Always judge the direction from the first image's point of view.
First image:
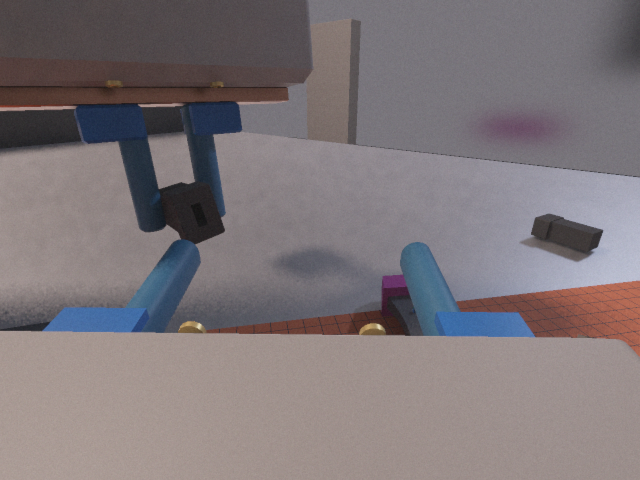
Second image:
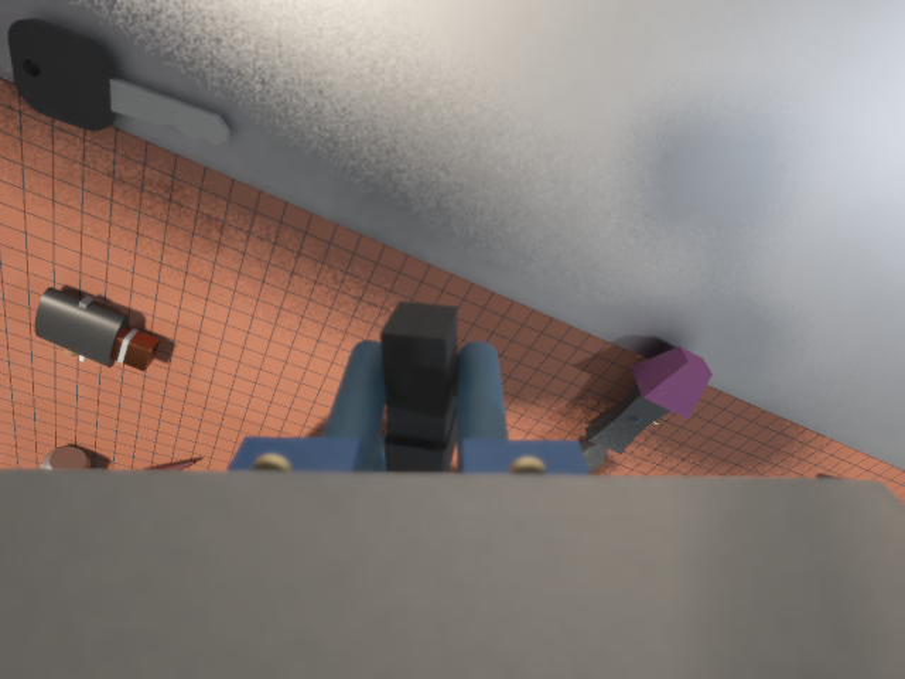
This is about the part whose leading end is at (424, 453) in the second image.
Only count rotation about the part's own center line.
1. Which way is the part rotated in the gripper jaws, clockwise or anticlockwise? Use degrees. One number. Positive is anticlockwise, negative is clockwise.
+10

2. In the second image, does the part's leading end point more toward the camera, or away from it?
away
